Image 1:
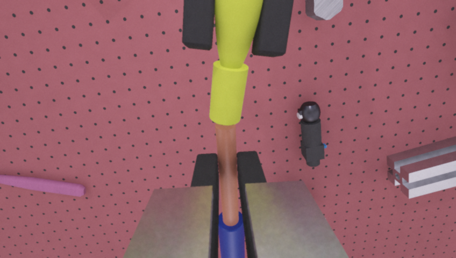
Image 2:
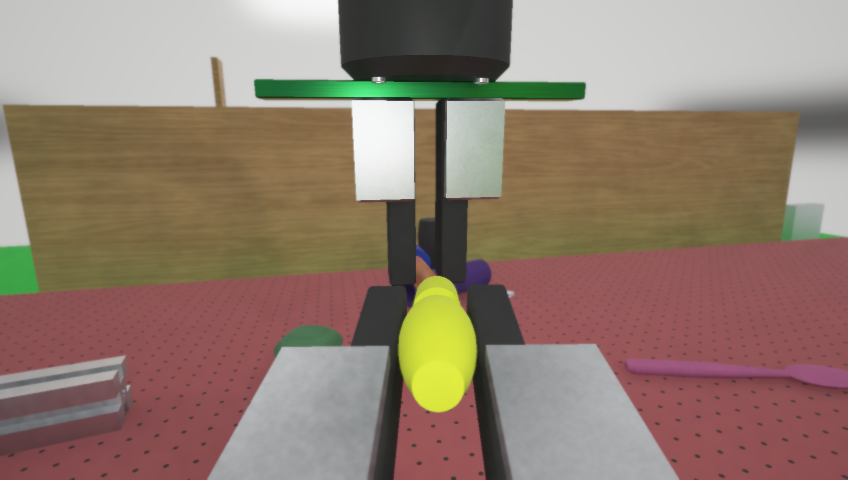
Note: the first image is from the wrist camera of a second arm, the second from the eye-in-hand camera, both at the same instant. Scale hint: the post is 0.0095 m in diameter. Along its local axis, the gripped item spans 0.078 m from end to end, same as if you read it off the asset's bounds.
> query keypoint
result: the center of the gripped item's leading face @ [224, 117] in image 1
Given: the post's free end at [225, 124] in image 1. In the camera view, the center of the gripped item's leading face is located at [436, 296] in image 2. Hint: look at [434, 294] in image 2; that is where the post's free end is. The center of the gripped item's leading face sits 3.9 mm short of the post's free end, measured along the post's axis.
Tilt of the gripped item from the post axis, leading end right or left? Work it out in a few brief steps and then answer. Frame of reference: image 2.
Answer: Leading end at [436, 296]
50 mm back along its center line: [437, 337]
If it were straight, that would be at [471, 346]
The difference has a component of 33.4 px left
At about 4.37 px/mm, that's 33.4 / 4.37 = 7.6 mm
Its rear end leans asin(7.6 / 50) = 9° that way, so its leading end points right
So: right
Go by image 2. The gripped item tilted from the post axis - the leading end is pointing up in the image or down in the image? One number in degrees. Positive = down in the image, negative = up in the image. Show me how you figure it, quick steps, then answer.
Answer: Leading end at [436, 296]
50 mm back along its center line: [437, 337]
If it were straight, that would be at [471, 346]
The difference has a component of 9.8 px up in the image
At about 4.31 px/mm, that's 9.8 / 4.31 = 2.3 mm
Its rear end leans asin(2.3 / 50) = 3° that way, so its leading end points down in the image
So: +3
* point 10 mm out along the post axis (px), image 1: [224, 105]
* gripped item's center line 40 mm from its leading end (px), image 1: [236, 21]
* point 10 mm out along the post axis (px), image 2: [439, 301]
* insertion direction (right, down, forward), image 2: [-0.13, -0.10, 0.99]
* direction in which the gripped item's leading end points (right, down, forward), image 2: [0.03, -0.05, 1.00]
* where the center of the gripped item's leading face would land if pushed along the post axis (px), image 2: [434, 293]
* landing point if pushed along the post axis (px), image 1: [225, 125]
